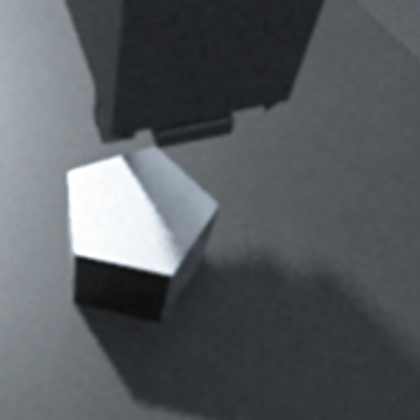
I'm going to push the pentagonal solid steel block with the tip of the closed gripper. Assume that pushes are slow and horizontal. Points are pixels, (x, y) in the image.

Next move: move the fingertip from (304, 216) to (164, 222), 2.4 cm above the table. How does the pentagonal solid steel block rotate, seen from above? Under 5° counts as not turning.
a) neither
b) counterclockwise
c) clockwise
a
